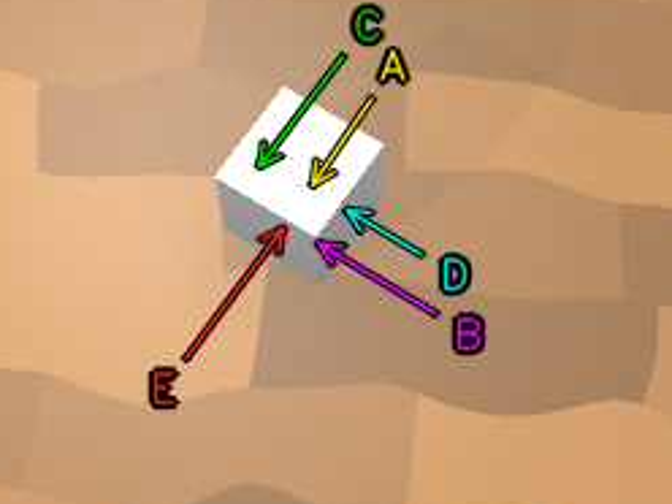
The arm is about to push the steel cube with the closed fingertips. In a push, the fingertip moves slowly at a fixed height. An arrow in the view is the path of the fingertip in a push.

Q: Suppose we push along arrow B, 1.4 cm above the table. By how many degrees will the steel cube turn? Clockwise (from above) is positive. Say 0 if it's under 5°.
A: 16
